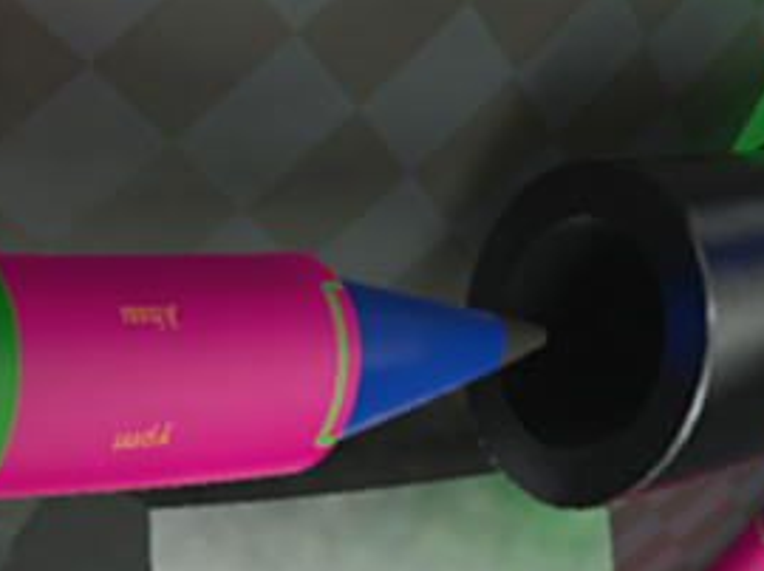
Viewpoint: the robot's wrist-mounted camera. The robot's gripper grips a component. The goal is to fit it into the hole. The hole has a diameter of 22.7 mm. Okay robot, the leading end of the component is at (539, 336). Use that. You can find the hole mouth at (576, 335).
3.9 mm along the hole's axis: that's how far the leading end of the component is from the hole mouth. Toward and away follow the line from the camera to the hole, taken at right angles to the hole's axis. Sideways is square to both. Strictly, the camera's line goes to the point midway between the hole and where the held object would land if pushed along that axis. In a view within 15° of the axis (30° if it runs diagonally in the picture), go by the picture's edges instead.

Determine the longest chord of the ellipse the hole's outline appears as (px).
237 px

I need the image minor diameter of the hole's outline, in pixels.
168 px

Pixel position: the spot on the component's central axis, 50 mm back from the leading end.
(124, 371)

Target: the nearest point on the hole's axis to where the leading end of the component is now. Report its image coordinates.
(552, 339)

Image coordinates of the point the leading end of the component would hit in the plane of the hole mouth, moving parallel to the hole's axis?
(563, 332)

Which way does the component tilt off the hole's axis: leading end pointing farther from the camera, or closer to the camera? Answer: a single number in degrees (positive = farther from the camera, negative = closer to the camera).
0

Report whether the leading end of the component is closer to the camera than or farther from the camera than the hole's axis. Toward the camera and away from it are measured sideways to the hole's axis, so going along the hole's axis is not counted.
Farther

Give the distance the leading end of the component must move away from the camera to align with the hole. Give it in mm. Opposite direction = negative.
-1.8
